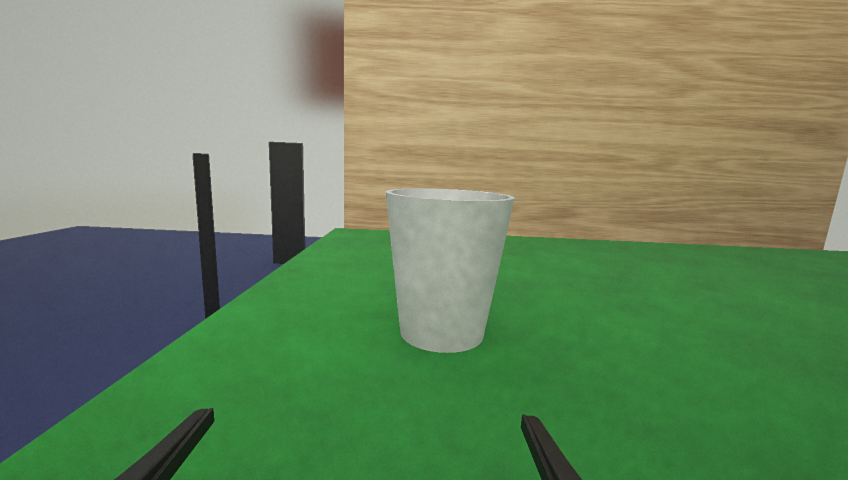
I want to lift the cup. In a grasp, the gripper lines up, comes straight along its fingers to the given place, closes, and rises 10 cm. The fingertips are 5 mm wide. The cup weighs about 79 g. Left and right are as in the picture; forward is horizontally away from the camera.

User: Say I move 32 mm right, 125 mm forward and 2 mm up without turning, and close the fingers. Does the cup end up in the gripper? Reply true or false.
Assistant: false

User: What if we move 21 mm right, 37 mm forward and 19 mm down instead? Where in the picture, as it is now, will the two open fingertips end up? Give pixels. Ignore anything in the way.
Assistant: (320, 398) and (544, 403)

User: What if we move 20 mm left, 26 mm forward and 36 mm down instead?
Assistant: (204, 452) and (442, 456)

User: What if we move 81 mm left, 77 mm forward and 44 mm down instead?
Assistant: (142, 384) and (319, 388)

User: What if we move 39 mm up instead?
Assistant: (204, 285) and (534, 296)

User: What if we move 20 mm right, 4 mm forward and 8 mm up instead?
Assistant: (288, 384) and (587, 391)

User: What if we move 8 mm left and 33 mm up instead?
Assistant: (175, 304) and (502, 314)

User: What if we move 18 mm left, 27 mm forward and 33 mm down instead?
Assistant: (210, 444) and (448, 449)
